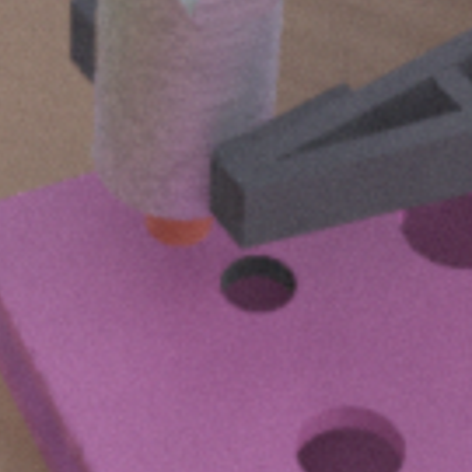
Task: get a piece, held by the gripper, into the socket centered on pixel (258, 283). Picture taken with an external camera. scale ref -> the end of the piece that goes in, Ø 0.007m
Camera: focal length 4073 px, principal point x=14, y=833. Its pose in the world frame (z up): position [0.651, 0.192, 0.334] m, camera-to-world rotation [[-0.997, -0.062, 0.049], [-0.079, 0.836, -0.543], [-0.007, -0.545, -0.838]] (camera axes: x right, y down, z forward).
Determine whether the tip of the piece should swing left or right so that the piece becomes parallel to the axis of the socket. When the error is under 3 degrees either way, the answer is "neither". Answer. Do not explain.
neither

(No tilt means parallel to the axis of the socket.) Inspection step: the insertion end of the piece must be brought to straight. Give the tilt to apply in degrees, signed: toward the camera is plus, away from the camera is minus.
-2°

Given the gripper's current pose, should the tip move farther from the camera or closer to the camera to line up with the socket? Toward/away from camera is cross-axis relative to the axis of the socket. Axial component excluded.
Closer

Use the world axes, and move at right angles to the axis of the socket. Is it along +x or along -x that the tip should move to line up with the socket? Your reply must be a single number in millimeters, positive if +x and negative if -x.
-9

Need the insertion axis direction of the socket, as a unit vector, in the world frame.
[0.00, 0.00, -1.00]

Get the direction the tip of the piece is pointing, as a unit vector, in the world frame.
[0.01, 0.04, -1.00]
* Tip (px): x=178, y=223
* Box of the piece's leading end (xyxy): [144, 198, 212, 248]
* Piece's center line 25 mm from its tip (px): x=187, y=45
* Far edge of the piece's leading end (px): x=179, y=198
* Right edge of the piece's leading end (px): x=212, y=225
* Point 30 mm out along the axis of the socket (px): x=271, y=79
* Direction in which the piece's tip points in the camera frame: [0.00, 0.58, 0.82]
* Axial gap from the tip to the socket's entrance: 3 mm
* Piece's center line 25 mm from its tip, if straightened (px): x=185, y=52
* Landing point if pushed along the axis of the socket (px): x=177, y=241
